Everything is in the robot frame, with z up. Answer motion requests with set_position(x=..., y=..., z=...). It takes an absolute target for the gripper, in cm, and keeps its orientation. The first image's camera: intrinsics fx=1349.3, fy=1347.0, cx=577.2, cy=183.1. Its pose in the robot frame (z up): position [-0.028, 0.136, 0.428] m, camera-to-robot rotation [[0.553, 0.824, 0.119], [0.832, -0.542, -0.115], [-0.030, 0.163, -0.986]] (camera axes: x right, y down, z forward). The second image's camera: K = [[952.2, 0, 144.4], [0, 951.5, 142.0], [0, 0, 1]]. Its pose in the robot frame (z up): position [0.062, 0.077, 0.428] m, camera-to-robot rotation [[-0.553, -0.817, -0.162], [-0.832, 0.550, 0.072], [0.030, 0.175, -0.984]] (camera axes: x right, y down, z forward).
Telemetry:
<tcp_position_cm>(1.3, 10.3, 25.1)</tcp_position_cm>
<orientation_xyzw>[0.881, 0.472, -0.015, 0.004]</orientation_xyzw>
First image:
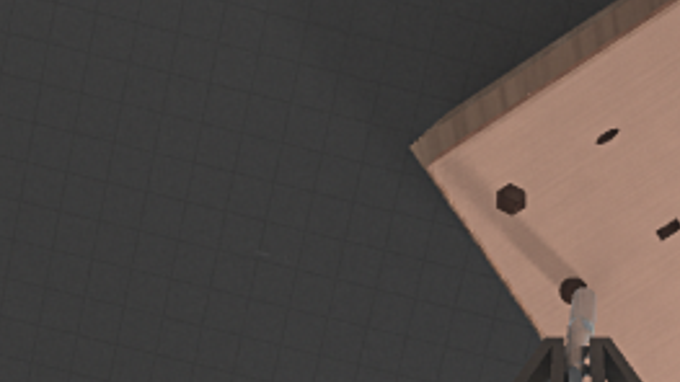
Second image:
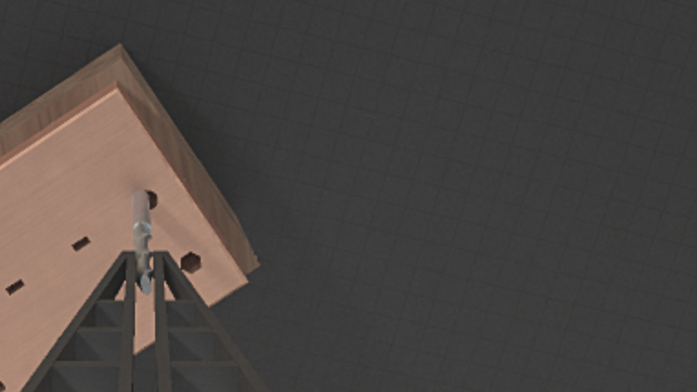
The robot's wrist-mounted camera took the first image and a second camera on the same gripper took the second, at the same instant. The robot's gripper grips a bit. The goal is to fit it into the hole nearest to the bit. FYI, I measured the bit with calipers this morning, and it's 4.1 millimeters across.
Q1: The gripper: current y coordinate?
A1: 10.3

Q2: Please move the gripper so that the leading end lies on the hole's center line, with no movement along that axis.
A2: set_position(x=1.1, y=10.2, z=25.1)
